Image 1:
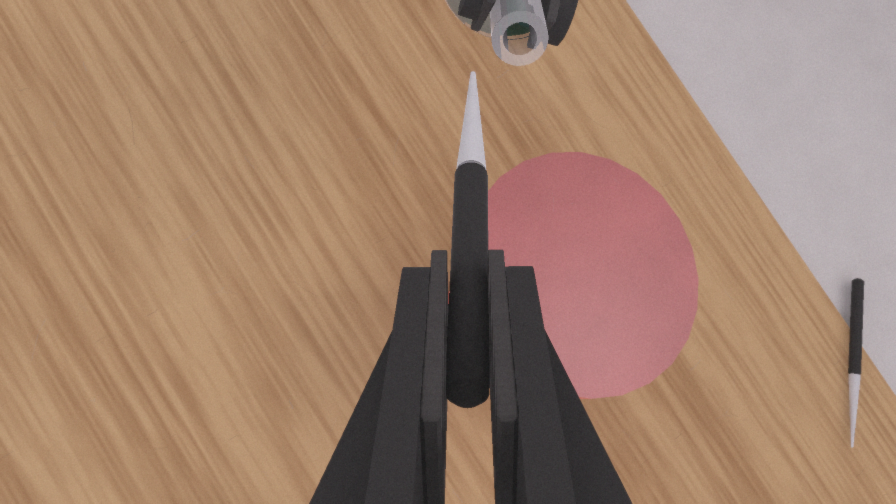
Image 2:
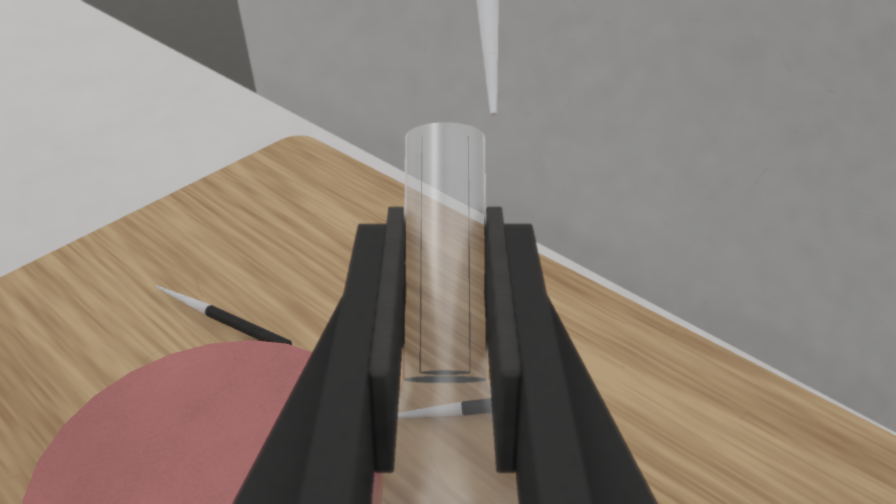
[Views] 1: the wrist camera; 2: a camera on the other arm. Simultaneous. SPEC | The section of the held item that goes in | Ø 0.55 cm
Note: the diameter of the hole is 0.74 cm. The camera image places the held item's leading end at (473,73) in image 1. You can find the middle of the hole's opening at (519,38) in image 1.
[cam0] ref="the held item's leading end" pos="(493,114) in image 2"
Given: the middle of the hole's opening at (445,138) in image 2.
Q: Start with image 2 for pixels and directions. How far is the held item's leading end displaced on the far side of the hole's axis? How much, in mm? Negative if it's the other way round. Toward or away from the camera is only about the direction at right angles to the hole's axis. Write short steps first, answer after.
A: Image 2: tip at (493,114), hole at (445,138)
Image 1: tip at (473,73), hole at (519,38)
Let g be the gap along the axis, d the offset away from image 2's camera, and s the offset to the right in image 2
s ≈ 7.8 mm
In image 2 it looks 4.0 mm out along the axis: 0.93 g - 0.37 d + 0.01 s = 4.0
In image 1 it looks 5.5 mm out along the axis: 0.34 g + 0.81 d - 0.47 s = 5.5
Solving: g = 7.5 mm, d = 8.2 mm
Answer: 8.2
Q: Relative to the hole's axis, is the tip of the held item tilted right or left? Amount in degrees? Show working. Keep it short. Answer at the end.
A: Tip at (493,114)
20 mm back along its center line: (488,13)
If it were straight, that would be at (491,6)
The difference has a component of 3.4 px left
At about 5.75 px/mm, that's 3.4 / 5.75 = 0.6 mm
Its tail end leans asin(0.6 / 20) = 2° that way, so its tip points right
Answer: right, 2°
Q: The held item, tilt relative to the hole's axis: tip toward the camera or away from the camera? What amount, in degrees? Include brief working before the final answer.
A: Tip at (493,114)
20 mm back along its center line: (488,13)
If it were straight, that would be at (491,6)
The difference has a component of 6.7 px away from the camera
At about 3.03 px/mm, that's 6.7 / 3.03 = 2.2 mm
Its tail end leans asin(2.2 / 20) = 6° that way, so its tip points toward the camera
Answer: toward, 6°
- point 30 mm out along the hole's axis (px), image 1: (527,95)
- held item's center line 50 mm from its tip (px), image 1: (470,221)
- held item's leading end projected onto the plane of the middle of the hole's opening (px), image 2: (494,155)
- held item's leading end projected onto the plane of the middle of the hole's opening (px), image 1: (473,60)
